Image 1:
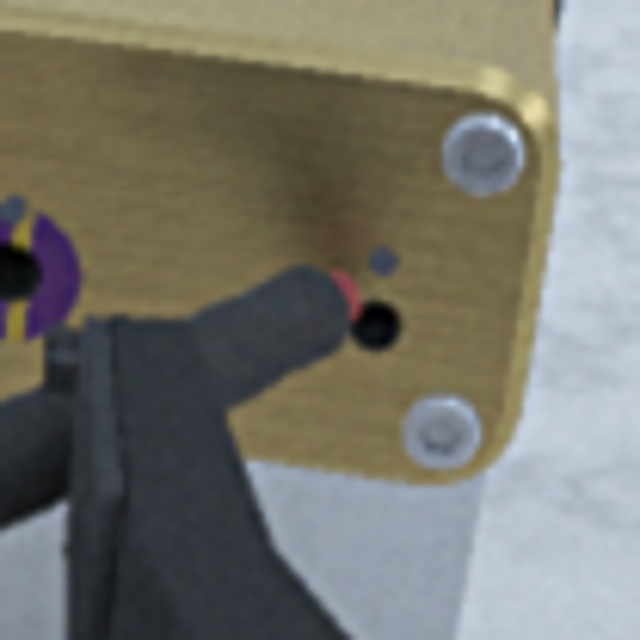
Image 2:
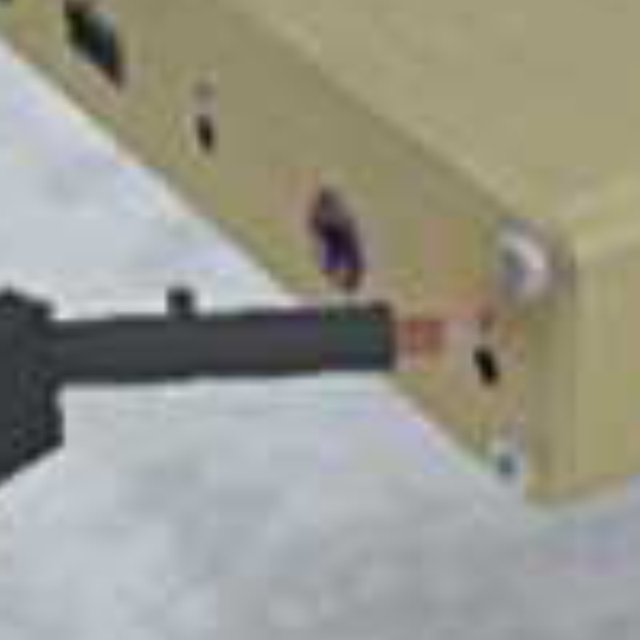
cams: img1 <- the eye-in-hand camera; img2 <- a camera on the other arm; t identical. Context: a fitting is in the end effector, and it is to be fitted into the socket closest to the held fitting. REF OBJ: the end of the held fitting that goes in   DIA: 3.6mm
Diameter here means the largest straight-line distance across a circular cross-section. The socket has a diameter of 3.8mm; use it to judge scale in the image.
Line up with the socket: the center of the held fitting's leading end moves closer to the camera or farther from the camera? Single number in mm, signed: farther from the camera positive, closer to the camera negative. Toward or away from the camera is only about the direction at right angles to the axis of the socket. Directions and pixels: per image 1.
3

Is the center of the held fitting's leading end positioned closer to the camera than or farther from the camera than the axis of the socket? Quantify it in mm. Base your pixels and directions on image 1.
closer, 3 mm

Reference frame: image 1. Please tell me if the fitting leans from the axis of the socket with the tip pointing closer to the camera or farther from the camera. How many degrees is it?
farther, 1.5°

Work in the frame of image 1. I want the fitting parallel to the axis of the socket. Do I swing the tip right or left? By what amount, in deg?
left, 21.6°

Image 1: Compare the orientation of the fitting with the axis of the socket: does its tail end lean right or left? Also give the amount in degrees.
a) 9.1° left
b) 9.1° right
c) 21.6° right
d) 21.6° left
d

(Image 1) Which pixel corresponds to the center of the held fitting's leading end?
(337, 297)

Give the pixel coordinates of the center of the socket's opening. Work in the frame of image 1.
(375, 326)

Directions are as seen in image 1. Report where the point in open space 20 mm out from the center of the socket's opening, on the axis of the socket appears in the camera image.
(350, 446)

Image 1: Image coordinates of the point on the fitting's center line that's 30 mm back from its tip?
(100, 418)

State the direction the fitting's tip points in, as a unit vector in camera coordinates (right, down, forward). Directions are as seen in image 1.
[0.61, -0.18, 0.77]

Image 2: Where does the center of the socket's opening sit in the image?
(487, 366)

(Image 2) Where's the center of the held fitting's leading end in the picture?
(440, 335)

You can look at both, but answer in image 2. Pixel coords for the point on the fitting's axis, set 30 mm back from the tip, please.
(96, 352)

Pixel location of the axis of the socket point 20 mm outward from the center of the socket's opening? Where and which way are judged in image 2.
(289, 434)

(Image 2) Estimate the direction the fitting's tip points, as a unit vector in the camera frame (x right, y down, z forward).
[0.99, -0.05, 0.16]

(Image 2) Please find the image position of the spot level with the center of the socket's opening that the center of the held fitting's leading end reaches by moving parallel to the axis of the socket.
(470, 325)

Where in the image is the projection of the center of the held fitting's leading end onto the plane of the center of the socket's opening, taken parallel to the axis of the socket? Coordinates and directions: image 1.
(341, 281)

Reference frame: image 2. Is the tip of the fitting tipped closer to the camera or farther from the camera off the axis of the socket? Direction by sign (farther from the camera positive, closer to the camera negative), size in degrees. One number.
-15.4
